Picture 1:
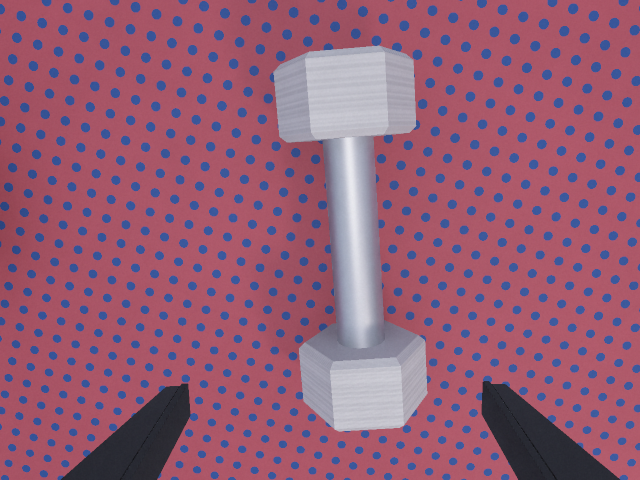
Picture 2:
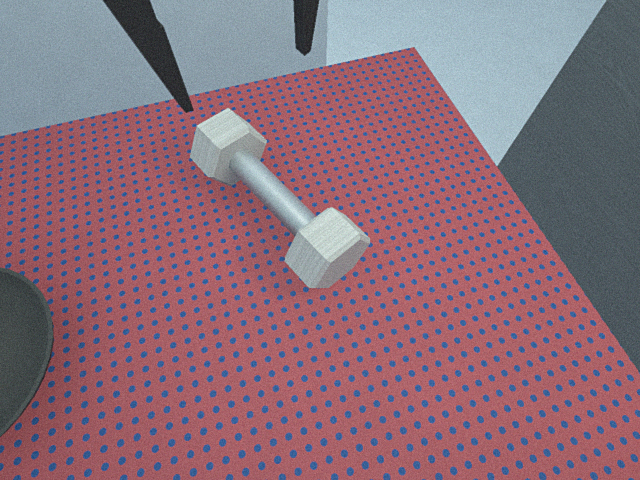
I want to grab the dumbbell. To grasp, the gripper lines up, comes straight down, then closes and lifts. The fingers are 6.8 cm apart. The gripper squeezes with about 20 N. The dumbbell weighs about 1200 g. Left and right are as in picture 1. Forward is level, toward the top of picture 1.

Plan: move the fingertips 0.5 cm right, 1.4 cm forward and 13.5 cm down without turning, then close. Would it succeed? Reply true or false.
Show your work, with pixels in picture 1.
Open fingertips: [273, 236] and [411, 234]
Their height above the table: 2.4 cm
Way in: clear.
The fingers overlap it by 1.6 cm from their tips.
Width at the pads: 2.4 cm
Once gripped, the pads press on it head-on.
Weight: about 1200 g
Center of mass: [354, 242], 0.3 cm horizontally from the middle of where it's gripped
The pads can hold that.
Answer: true
